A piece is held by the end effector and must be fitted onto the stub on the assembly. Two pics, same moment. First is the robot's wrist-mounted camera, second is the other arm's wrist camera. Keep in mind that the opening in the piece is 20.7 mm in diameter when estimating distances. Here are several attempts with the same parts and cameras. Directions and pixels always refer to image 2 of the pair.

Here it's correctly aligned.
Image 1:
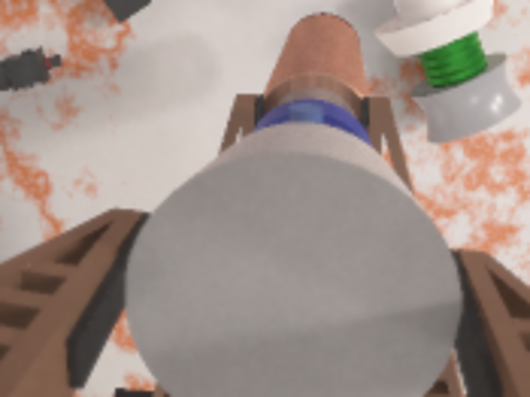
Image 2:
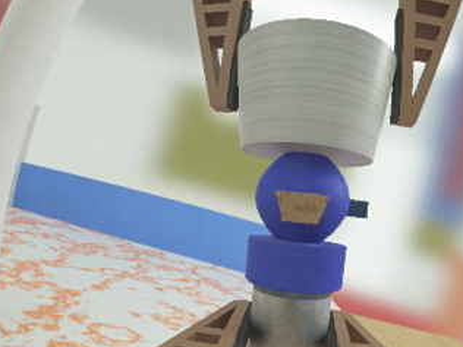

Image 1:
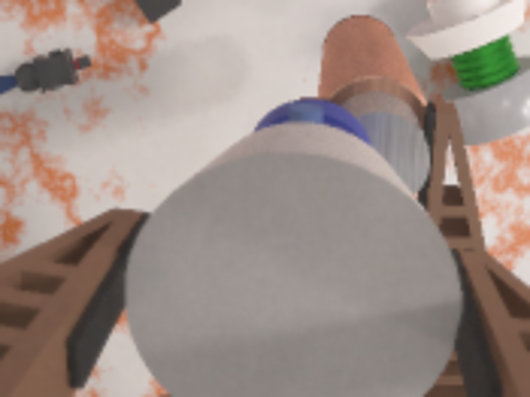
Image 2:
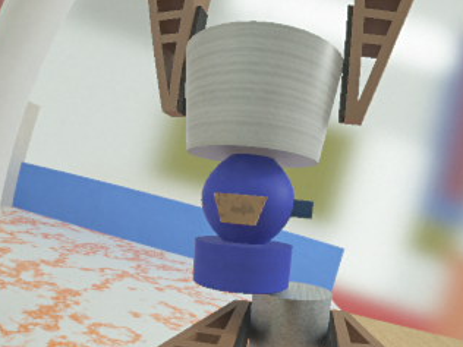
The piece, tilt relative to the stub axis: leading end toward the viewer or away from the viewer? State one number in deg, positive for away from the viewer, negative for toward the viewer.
0
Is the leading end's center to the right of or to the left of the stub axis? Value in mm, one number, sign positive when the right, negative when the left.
-13.5
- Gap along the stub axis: 0.4 mm

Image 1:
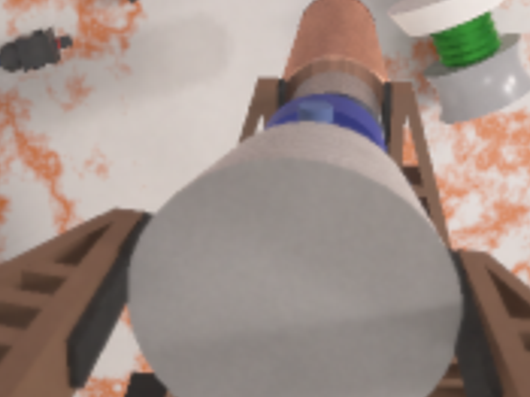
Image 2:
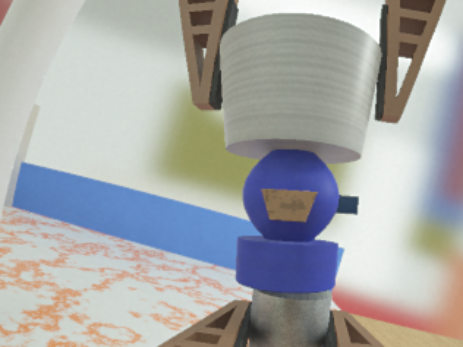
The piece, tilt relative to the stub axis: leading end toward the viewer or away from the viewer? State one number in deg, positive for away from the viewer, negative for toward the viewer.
0
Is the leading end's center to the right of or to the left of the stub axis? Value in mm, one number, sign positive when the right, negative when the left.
-2.1
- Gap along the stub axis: 2.1 mm

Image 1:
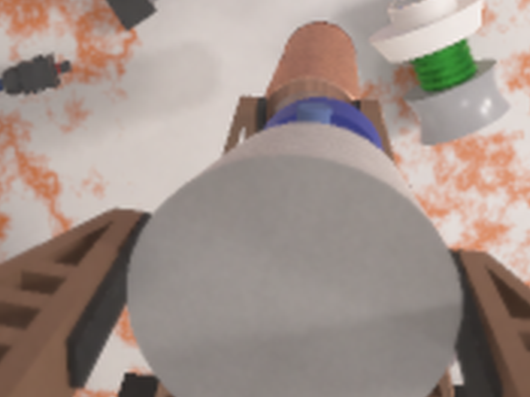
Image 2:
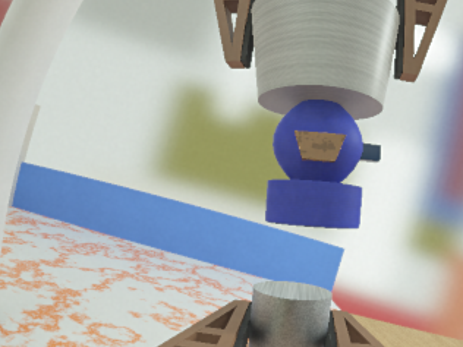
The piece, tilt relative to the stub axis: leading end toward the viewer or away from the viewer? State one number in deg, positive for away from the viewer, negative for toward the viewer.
1
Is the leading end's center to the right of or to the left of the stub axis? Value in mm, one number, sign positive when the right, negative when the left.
3.2
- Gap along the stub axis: 16.9 mm

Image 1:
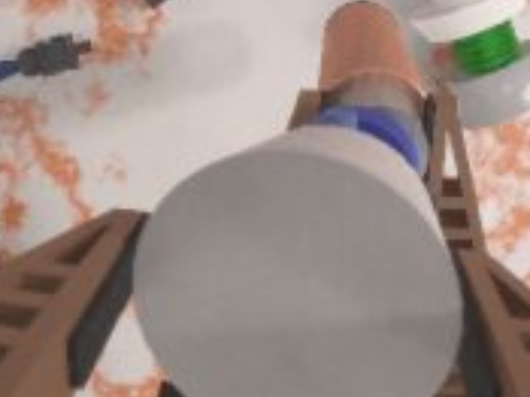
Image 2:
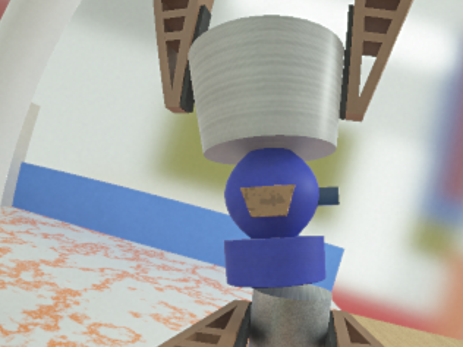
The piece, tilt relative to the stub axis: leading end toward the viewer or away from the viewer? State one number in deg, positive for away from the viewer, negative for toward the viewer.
-3
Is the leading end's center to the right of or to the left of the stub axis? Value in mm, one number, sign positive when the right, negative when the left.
-4.4
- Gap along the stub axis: 2.3 mm

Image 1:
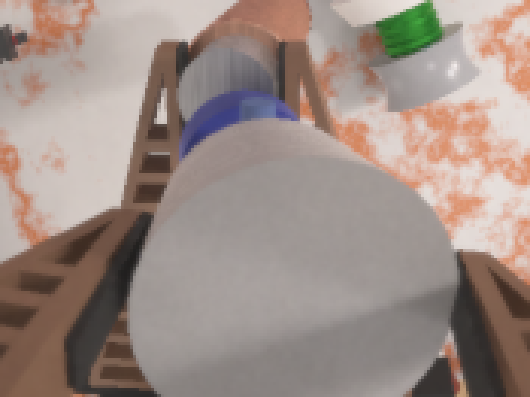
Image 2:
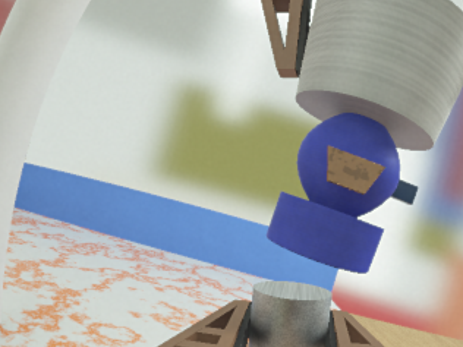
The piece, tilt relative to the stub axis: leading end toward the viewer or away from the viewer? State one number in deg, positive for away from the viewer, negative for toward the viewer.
2
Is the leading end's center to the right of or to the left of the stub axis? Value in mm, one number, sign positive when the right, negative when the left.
4.9
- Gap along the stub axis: 10.8 mm
